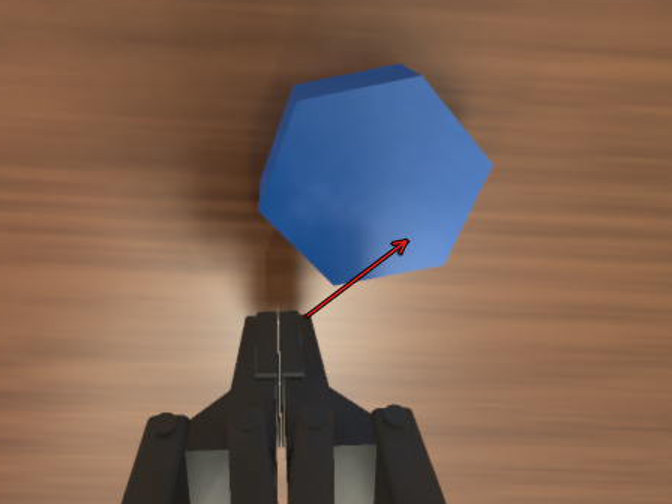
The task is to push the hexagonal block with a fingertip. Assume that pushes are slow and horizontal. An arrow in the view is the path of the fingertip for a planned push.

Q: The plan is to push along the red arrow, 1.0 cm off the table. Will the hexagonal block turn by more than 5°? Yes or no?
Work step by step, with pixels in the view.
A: The push goes from (306, 316) to (406, 241).
In the view, it goes mostly right.
The center of mass is at (367, 173).
The push's line passes below the center of mass.
Pushing right, below the center of mass, turns it counterclockwise.
Answer: Yes
